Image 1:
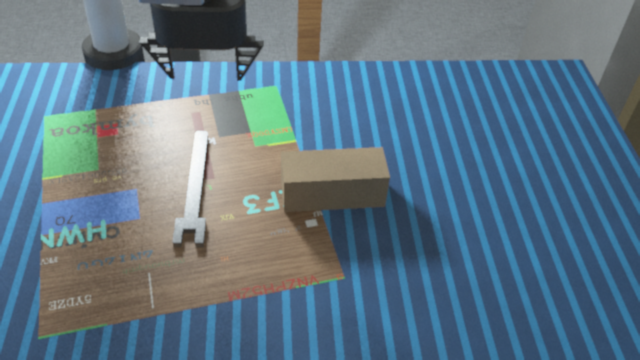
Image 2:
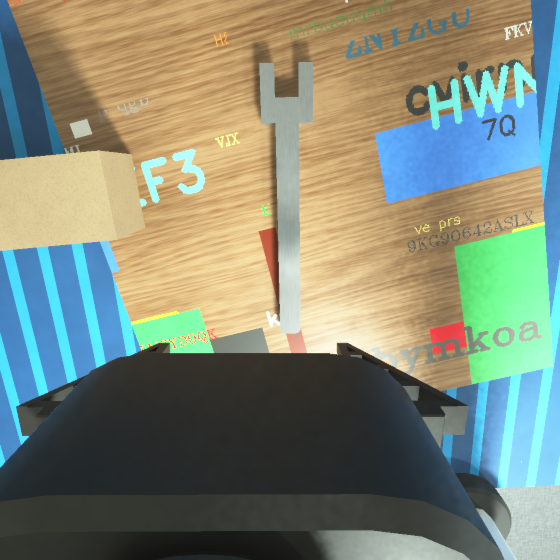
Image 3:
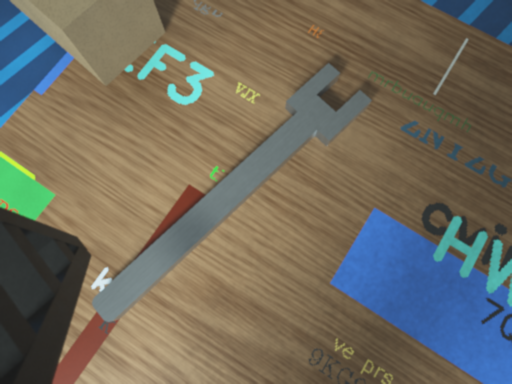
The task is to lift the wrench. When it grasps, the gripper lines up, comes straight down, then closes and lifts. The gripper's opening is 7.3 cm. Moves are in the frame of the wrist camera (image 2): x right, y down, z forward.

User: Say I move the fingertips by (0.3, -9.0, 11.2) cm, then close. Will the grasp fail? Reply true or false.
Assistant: false
